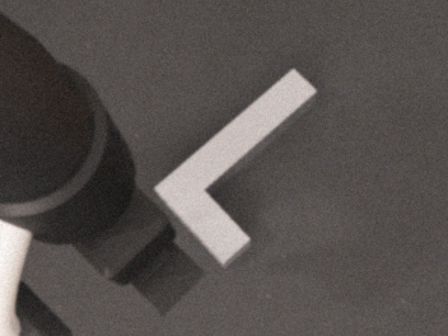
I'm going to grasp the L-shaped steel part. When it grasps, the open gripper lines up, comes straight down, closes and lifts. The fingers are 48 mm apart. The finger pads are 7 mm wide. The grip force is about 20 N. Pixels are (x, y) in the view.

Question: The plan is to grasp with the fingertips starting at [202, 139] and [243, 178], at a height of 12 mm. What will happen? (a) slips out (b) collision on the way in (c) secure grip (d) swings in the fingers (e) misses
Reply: c
